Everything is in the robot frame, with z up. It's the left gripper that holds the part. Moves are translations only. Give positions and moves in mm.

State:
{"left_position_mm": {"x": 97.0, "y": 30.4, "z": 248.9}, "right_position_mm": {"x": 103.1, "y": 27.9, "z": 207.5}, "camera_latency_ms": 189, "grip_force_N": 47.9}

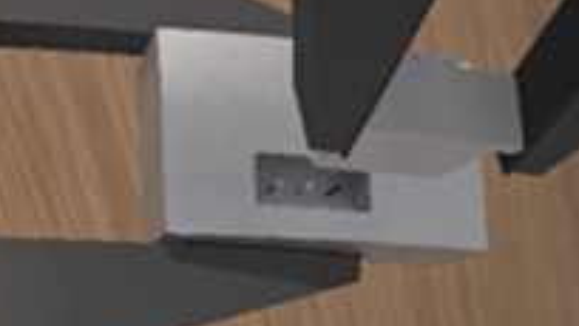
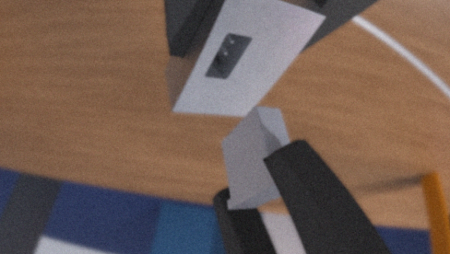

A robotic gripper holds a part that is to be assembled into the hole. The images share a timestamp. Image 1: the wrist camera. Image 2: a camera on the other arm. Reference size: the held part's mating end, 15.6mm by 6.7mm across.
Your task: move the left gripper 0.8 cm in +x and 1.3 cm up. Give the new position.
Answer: {"x": 105.0, "y": 30.4, "z": 261.9}
